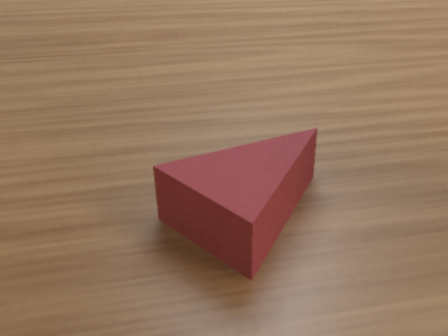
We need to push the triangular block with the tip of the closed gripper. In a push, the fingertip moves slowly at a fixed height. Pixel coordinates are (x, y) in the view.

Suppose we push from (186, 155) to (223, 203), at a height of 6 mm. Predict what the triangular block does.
It slides, and turns counterclockwise by about 25° (seen from above).
